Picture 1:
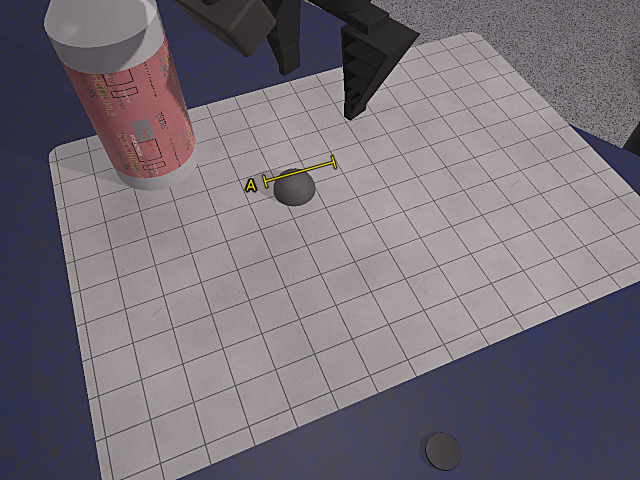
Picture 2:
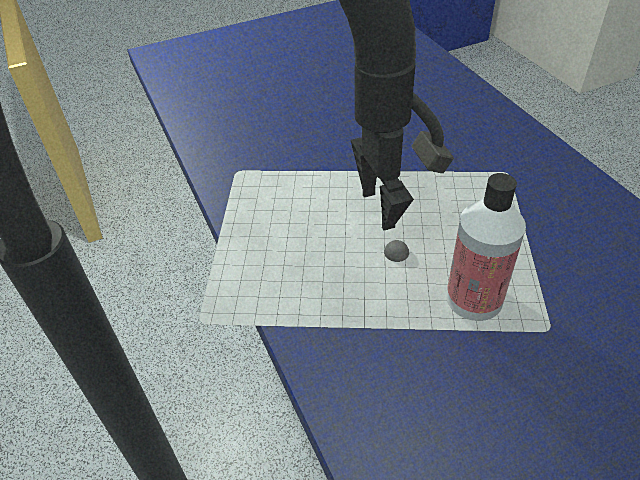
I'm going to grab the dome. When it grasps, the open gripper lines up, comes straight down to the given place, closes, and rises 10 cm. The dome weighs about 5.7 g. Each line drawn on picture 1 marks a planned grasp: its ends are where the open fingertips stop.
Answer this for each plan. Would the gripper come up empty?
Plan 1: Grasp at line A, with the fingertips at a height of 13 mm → Yes
